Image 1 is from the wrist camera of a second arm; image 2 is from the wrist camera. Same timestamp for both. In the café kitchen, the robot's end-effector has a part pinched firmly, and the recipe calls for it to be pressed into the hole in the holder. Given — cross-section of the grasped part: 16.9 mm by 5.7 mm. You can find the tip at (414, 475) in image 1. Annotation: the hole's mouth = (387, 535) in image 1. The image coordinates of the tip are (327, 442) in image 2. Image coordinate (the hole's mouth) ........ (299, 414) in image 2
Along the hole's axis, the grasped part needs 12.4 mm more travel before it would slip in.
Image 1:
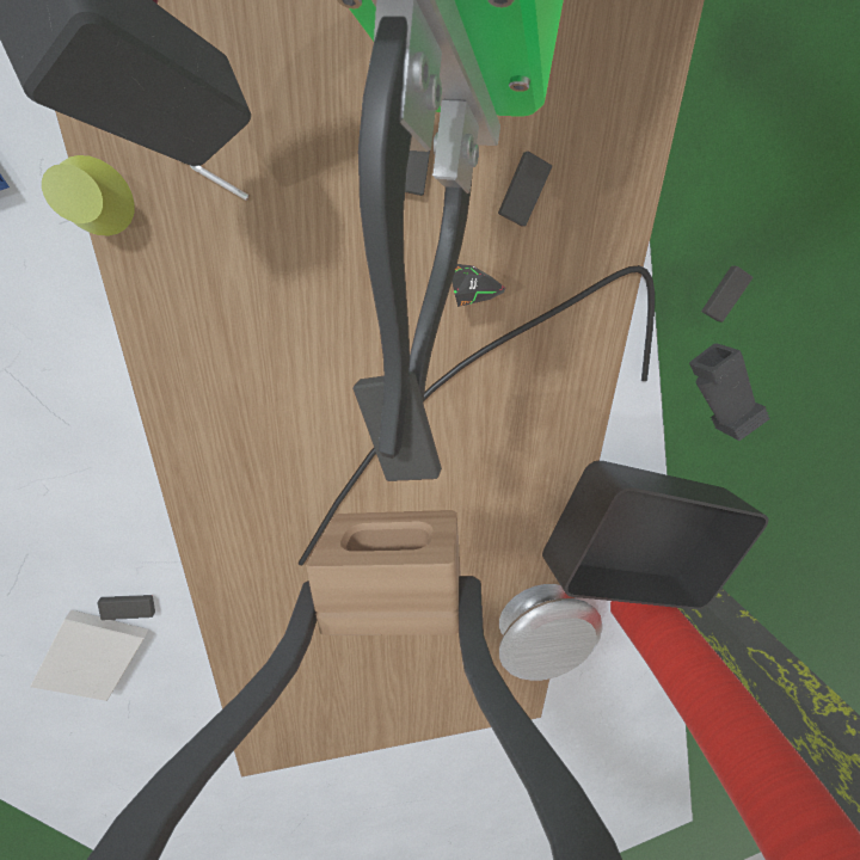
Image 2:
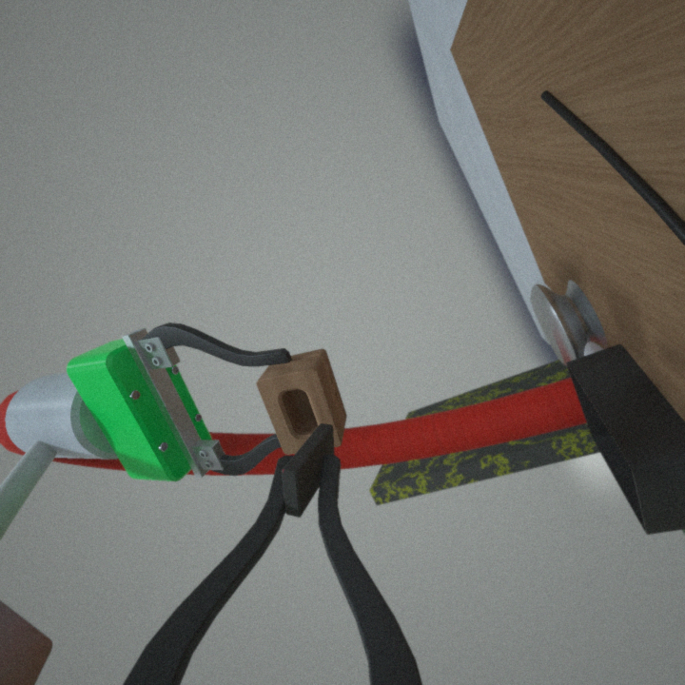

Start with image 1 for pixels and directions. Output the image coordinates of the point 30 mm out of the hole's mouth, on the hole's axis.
(374, 436)

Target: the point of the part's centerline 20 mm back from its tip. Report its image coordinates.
(395, 418)

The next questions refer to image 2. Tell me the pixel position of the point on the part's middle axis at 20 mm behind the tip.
(306, 472)

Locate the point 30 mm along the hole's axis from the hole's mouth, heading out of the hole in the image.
(279, 462)

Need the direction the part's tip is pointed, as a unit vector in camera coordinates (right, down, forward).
[0.33, -0.26, 0.91]

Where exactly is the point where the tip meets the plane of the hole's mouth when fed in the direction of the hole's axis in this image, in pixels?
(332, 424)

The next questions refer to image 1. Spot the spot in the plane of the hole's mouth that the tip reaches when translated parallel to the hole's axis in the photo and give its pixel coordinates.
(417, 512)

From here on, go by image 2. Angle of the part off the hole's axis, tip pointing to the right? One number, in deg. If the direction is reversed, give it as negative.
+13.5

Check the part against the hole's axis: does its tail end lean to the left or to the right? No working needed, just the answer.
left

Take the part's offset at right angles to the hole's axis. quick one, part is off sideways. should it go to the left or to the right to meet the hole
to the left

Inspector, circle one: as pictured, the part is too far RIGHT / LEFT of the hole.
Right

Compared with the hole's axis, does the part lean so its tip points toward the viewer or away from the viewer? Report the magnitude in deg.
1.8° away

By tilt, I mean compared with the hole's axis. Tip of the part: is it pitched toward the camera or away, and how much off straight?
Away, 1.8°

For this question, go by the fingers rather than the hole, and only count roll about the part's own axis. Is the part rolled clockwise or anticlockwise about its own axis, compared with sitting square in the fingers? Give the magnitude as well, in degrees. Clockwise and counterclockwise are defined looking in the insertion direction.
1.2° clockwise

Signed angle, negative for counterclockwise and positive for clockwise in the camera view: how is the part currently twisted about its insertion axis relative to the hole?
12.0°

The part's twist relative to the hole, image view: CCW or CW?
CW

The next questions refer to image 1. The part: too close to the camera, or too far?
Too far
